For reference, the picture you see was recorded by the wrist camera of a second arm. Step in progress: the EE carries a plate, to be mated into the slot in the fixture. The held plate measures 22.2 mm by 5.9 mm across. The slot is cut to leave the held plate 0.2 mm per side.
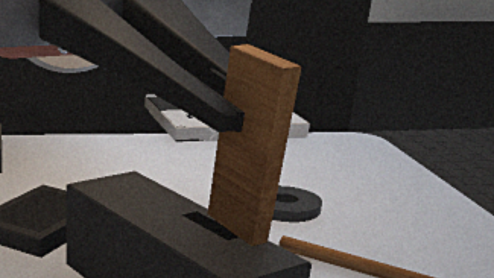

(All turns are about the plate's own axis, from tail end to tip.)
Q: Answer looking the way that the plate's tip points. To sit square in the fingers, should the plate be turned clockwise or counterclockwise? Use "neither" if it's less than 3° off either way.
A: Clockwise

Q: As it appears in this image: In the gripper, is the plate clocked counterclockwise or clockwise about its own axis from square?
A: Counterclockwise

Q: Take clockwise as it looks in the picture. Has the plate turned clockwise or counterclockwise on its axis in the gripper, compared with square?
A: Counterclockwise

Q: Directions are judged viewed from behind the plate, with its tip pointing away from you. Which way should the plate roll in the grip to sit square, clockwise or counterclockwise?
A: Clockwise
